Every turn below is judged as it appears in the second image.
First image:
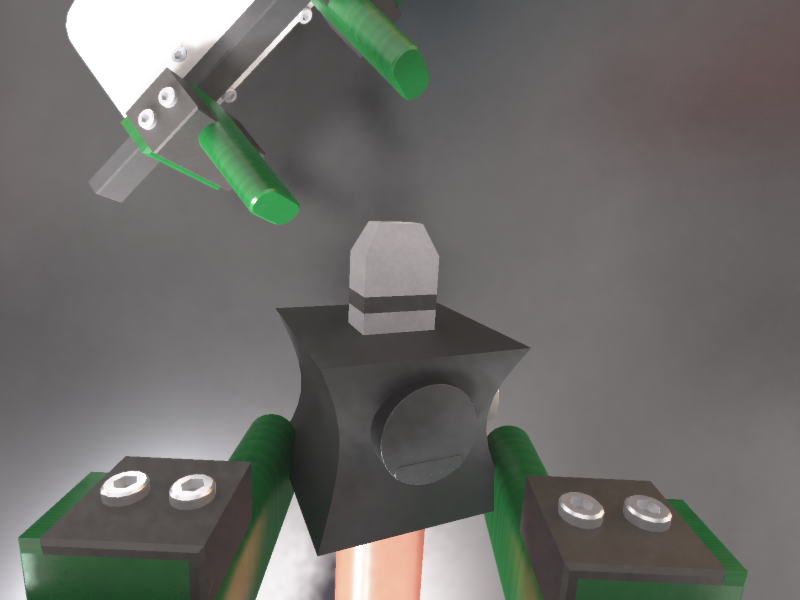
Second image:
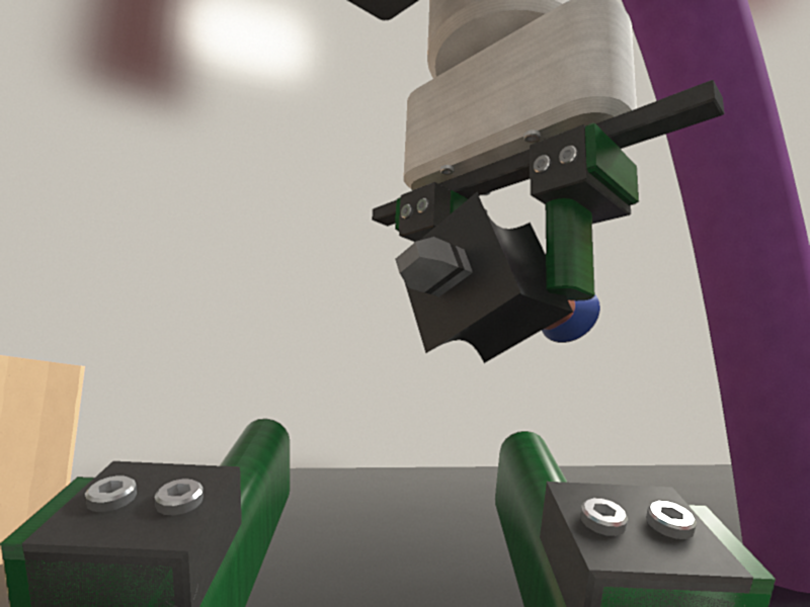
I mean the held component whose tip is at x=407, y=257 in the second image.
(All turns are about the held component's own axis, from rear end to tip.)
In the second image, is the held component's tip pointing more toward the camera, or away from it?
Toward
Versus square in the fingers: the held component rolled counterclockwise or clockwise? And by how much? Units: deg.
24° counterclockwise
